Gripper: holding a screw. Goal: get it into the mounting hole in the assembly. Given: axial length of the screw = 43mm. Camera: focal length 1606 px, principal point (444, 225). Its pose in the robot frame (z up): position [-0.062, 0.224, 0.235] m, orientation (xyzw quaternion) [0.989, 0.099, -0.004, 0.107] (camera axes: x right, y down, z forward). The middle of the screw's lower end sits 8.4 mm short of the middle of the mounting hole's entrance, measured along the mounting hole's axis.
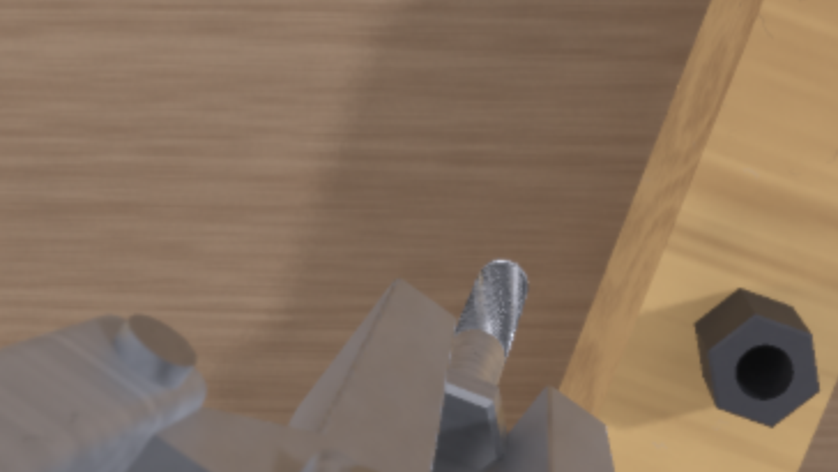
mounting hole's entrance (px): (764, 372)
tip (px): (502, 283)
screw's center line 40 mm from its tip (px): (450, 424)
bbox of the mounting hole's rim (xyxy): [735, 344, 793, 400]
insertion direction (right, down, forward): [0.03, -0.21, 0.98]
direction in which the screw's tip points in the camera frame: [0.15, -0.28, 0.95]
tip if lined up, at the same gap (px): (776, 394)
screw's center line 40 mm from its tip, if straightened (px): (505, 396)
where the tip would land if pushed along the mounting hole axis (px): (502, 266)

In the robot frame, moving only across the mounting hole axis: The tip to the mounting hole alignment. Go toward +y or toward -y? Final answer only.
-y

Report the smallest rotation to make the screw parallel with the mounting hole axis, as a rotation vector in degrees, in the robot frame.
[-5, 6, 0]

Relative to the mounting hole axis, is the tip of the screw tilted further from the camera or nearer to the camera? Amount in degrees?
nearer, 2 degrees

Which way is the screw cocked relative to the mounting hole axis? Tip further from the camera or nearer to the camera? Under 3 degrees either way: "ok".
ok

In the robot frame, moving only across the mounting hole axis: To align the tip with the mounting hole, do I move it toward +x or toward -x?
+x

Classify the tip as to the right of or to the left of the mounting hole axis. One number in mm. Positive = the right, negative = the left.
-26

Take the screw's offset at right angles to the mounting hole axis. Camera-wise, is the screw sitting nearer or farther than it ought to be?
nearer

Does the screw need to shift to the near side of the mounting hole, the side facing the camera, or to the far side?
far

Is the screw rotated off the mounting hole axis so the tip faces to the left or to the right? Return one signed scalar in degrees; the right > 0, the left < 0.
8

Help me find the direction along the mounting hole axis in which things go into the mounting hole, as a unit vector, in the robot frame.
[0.00, 0.00, -1.00]
